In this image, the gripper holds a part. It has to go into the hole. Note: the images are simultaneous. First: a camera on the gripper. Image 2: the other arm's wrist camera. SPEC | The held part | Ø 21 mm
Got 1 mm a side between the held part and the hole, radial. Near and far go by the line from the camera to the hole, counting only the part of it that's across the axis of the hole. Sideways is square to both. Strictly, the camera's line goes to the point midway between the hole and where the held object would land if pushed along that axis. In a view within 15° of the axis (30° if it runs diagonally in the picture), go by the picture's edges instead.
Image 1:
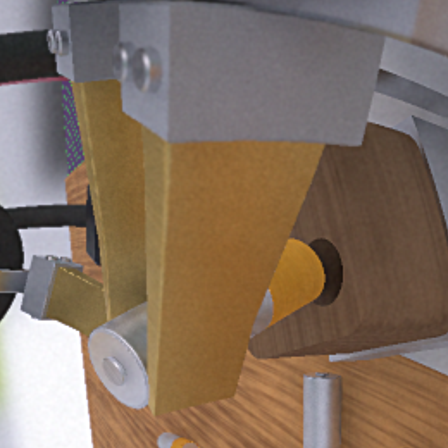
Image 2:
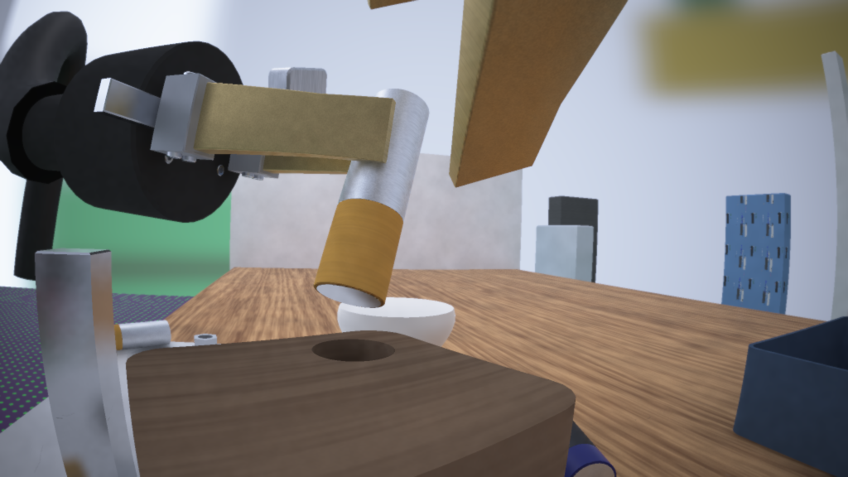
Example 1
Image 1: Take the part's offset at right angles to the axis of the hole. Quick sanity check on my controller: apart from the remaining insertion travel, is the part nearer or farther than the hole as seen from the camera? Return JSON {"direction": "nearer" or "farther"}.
{"direction": "nearer"}
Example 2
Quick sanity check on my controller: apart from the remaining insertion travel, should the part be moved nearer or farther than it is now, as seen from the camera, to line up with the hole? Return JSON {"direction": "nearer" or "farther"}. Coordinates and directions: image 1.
{"direction": "farther"}
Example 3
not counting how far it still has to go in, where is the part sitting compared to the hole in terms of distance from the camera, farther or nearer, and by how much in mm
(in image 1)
nearer, 6 mm
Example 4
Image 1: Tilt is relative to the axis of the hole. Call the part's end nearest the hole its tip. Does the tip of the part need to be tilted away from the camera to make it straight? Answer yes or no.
no
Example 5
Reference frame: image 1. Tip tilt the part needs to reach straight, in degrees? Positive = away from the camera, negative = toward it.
-20°
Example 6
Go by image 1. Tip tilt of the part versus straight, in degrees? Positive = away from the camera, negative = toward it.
+20°
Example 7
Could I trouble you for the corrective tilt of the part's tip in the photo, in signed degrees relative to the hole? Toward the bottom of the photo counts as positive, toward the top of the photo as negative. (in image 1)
+18°
